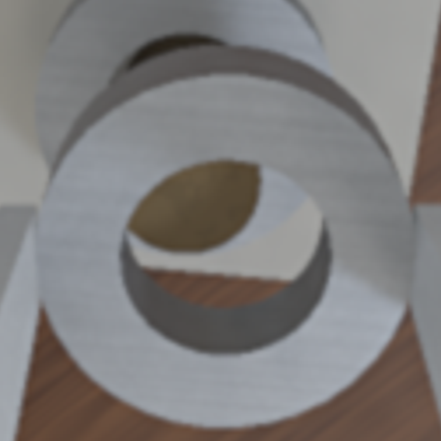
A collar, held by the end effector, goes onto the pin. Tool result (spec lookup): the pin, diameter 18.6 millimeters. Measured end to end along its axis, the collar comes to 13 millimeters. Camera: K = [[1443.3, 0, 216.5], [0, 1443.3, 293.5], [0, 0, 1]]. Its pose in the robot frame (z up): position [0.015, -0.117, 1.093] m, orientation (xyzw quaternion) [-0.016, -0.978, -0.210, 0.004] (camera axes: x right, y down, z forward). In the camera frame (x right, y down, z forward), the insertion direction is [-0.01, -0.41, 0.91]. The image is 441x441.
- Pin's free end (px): (185, 184)
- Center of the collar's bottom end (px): (223, 217)
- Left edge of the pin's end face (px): (108, 185)
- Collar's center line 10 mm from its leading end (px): (225, 249)
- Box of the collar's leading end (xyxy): [46, 44, 400, 374]
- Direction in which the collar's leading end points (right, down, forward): [-0.01, -0.41, 0.91]
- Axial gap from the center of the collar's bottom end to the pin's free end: 5.4 mm
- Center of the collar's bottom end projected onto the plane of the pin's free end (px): (222, 201)
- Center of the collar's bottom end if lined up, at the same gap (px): (185, 199)
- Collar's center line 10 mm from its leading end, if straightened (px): (225, 249)
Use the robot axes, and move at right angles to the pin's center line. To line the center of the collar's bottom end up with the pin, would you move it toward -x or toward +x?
+x
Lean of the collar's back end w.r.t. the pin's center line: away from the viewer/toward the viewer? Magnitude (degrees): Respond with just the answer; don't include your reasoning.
0°
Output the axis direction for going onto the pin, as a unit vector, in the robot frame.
[0.00, 0.00, -1.00]
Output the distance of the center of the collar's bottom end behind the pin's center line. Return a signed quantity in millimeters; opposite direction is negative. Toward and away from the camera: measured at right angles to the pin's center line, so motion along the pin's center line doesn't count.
+2.4
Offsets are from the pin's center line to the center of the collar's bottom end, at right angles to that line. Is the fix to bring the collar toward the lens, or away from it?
Toward the lens, 2.4 mm.
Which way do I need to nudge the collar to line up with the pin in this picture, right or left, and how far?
Left, 4.5 mm
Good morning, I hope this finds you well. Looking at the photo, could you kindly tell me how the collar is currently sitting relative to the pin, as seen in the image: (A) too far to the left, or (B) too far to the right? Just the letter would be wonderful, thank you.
B
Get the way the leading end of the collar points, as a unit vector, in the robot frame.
[0.00, 0.00, -1.00]
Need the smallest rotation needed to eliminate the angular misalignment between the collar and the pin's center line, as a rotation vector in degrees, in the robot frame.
[0, 0, 0]
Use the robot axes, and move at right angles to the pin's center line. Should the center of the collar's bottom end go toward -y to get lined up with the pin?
Yes
